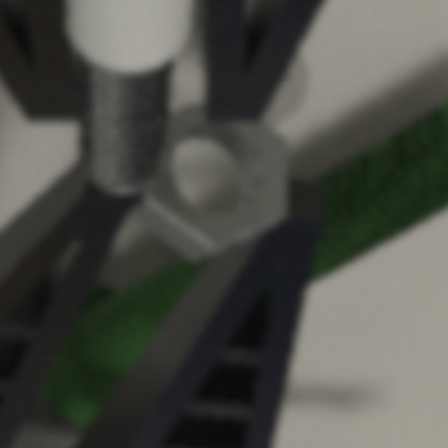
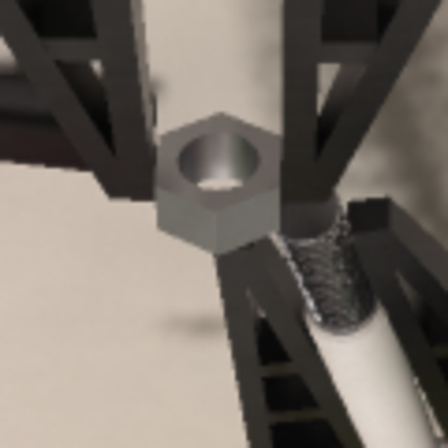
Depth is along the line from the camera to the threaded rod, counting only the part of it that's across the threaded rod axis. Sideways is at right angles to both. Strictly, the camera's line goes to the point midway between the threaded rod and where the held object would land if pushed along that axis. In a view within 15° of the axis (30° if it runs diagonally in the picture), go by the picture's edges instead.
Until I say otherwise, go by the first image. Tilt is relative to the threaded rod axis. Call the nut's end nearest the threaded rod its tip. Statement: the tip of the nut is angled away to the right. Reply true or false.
true

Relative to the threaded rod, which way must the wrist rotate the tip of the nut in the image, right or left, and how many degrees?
Left, 13 degrees

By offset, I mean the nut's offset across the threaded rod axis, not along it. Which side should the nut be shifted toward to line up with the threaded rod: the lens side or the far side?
the lens side

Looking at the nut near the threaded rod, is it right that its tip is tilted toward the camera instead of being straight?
Yes

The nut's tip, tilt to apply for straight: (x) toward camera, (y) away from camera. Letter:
y

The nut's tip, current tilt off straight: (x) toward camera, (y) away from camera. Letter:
x

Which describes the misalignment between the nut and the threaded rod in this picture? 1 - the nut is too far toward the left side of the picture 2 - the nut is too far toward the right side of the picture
2

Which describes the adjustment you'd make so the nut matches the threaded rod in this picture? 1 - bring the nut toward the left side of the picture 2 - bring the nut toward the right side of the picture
1
